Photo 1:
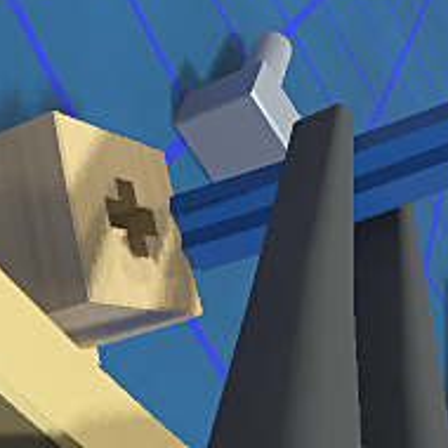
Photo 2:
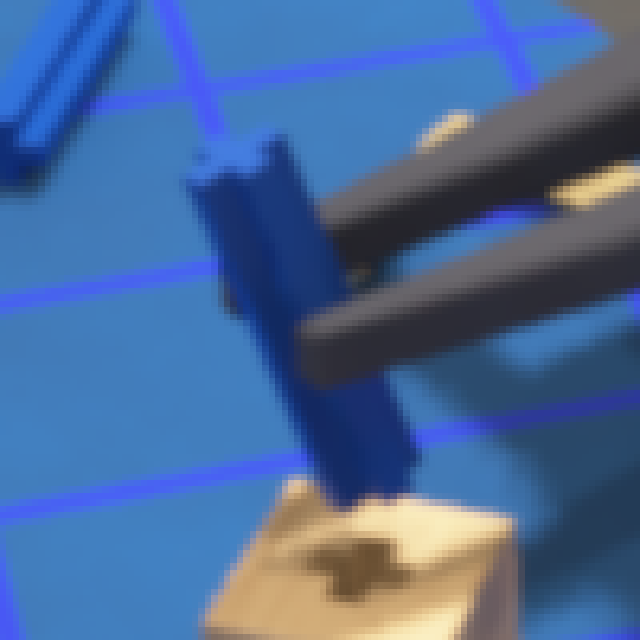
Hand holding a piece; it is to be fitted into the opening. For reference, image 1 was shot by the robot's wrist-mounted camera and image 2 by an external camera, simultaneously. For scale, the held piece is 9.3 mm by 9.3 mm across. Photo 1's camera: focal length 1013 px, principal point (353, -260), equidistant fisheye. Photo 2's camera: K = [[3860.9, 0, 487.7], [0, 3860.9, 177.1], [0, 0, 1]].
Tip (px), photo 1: (184, 234)
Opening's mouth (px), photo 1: (132, 217)
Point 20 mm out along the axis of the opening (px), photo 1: (278, 160)
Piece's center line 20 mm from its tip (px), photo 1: (353, 180)
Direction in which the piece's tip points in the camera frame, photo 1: [-0.94, 0.31, -0.13]
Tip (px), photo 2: (376, 485)
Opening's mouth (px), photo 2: (360, 568)
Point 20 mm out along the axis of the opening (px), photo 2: (348, 392)
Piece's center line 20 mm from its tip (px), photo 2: (299, 309)
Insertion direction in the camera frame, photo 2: [0.03, 0.84, 0.54]
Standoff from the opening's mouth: 6.5 mm
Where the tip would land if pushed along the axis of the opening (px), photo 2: (380, 541)
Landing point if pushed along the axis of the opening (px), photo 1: (137, 251)
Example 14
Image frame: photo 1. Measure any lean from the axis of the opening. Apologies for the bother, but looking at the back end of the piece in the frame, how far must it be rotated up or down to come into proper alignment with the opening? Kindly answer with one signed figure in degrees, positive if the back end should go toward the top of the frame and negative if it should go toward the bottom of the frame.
+3.6°
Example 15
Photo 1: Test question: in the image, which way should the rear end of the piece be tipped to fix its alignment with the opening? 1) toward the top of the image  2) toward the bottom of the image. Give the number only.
1
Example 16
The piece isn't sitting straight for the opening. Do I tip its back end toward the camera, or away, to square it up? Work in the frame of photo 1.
Toward
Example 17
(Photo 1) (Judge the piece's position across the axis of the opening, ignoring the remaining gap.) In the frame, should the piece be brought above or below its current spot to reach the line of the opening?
Above
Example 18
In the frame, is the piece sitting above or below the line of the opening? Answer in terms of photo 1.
Below
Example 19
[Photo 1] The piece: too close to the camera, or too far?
Too close
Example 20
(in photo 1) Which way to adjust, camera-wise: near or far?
Far.
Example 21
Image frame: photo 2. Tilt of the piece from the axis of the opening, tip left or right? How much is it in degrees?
17.2° right
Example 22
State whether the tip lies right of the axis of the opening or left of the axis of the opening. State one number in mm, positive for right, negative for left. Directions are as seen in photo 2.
2.0
